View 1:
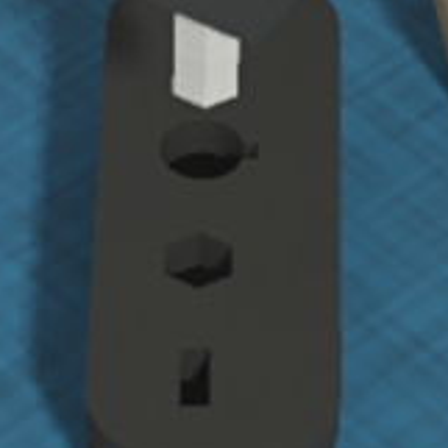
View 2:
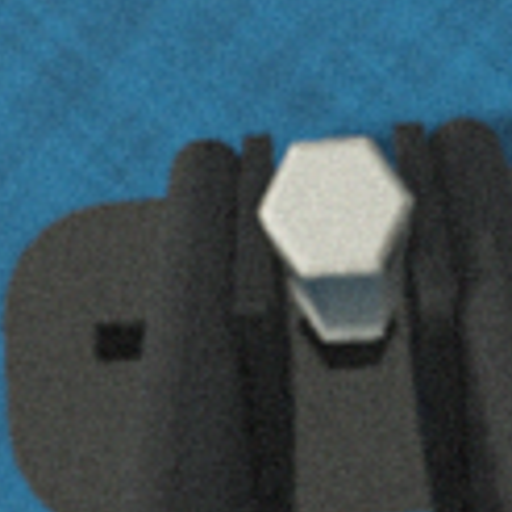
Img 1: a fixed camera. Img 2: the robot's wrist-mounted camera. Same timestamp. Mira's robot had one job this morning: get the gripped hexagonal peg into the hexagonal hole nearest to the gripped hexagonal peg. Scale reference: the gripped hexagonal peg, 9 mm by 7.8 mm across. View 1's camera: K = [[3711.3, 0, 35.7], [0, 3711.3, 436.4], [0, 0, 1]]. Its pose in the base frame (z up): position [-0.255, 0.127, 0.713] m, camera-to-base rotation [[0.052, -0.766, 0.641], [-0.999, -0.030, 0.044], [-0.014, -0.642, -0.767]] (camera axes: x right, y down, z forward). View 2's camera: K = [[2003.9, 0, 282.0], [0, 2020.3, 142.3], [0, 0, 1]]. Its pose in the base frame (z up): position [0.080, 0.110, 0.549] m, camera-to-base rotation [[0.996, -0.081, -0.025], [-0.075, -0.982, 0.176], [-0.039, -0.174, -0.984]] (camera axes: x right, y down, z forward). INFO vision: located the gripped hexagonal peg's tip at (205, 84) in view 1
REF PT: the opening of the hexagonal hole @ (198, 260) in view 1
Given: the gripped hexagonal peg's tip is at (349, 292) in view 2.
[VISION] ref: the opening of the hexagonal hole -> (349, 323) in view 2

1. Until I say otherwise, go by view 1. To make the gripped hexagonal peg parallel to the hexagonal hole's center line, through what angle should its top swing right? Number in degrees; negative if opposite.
0
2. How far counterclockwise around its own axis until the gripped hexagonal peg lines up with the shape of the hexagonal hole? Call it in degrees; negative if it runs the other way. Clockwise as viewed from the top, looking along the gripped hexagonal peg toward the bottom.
0
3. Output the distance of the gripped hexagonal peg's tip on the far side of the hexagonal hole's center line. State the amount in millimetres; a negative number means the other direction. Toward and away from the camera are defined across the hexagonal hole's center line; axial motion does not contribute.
0
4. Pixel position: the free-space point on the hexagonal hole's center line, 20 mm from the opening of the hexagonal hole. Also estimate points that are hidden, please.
(201, 154)
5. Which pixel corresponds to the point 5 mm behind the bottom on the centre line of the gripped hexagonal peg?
(206, 56)
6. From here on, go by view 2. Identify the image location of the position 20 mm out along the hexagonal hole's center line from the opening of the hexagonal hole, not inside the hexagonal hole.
(348, 303)
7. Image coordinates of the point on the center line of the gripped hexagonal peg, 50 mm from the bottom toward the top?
(336, 206)
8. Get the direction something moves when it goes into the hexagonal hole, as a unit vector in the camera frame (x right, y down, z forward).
[0.04, 0.17, 0.98]
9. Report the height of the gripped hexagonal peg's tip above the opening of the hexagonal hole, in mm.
32 mm
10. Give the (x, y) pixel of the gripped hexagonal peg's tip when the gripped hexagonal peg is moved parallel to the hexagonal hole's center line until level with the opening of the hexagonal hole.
(351, 325)
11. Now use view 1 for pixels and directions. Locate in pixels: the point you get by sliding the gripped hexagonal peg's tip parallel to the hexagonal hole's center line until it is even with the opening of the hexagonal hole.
(200, 259)
